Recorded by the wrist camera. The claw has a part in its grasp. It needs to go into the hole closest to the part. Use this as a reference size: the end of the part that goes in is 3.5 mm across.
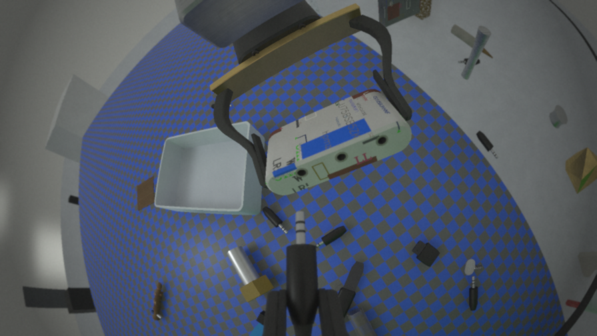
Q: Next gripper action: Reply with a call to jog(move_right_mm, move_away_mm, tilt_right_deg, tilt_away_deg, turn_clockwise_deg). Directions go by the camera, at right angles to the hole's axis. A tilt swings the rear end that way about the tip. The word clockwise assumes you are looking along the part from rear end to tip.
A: jog(2.1, 2.5, 2, -11, 0)
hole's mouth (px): (301, 172)
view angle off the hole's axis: 44 deg
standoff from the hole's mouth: 0.0236 m
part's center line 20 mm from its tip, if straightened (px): (303, 261)
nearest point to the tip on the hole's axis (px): (305, 215)
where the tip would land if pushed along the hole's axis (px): (296, 169)
